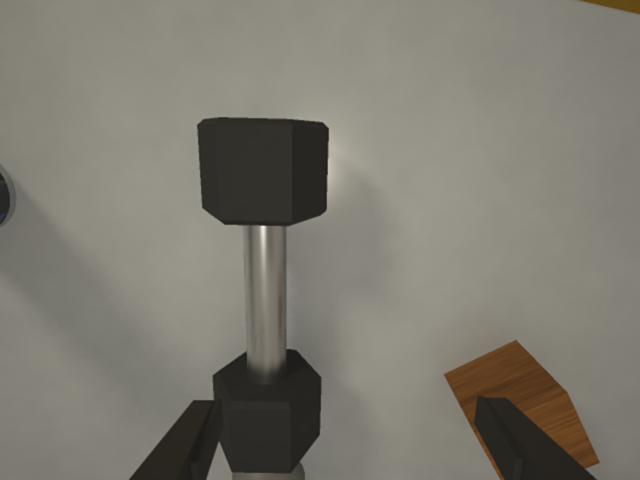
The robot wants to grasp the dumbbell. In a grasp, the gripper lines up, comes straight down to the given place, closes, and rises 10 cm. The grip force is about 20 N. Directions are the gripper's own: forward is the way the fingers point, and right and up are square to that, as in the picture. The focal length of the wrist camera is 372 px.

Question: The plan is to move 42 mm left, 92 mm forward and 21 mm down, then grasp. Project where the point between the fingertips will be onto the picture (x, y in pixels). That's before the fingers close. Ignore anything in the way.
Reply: (268, 333)

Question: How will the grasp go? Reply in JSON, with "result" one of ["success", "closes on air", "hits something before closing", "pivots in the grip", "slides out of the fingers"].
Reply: {"result": "pivots in the grip"}
